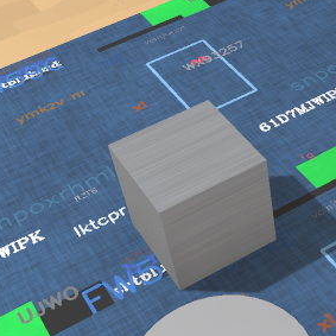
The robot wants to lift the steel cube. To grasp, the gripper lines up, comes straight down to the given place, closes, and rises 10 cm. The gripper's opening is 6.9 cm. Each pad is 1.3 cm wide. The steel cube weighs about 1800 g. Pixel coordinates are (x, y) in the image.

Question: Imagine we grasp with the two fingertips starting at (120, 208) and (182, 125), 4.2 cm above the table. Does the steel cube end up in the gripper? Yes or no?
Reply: No
